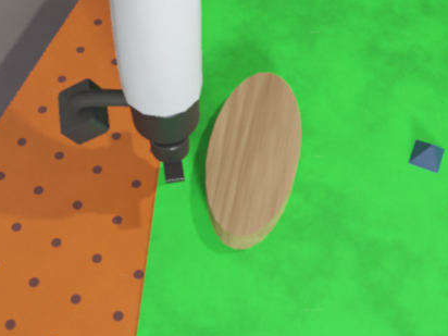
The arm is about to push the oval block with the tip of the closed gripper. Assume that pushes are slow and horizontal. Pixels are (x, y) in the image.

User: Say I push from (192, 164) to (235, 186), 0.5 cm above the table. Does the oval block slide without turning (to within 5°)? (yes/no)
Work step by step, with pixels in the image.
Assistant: In the image, it goes mostly right.
The center of mass is at (253, 157). Projected to the push's height, it's at (252, 163).
The push's line passes below the center of mass.
Pushing right, below the center of mass, turns it counterclockwise.
Answer: no
